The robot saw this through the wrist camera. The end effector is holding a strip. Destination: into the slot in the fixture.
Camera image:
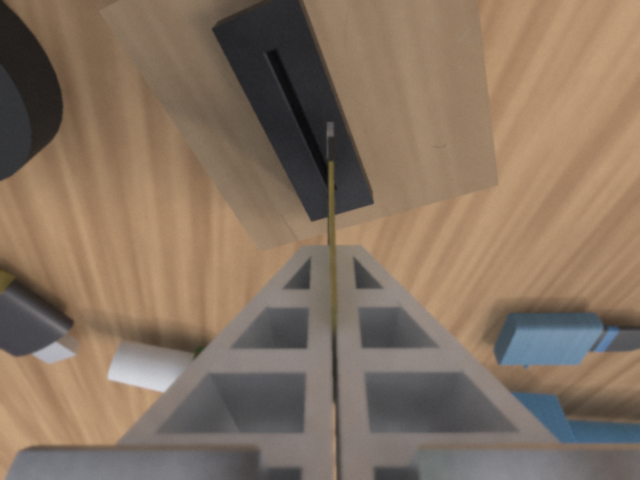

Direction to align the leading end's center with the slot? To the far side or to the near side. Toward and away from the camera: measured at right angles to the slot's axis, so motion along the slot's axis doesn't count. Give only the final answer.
Near side
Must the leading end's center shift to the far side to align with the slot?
No
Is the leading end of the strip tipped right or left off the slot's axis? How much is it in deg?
Left, 1°
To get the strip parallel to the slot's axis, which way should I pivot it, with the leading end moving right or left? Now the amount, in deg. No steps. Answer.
Right, 1°
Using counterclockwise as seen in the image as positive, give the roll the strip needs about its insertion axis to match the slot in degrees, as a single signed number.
20
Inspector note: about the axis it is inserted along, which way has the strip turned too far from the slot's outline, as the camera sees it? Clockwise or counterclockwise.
clockwise
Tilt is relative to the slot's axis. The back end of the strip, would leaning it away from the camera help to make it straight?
No
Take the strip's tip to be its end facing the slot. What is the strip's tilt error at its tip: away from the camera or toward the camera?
The tip is off by 6° toward the camera.
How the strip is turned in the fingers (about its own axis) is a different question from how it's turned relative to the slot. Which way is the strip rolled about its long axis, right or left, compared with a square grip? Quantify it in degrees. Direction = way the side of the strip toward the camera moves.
0°
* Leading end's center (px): (330, 185)
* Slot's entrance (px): (304, 129)
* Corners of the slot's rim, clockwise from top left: (265, 53), (275, 49), (335, 189), (328, 191)
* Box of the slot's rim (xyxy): [265, 49, 335, 191]
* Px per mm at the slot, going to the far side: 5.7
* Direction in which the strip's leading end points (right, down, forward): [0.00, -0.73, 0.68]
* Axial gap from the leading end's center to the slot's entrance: 1.4 mm
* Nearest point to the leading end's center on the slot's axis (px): (304, 133)
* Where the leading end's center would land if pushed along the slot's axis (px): (330, 180)
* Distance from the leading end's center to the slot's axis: 10.6 mm
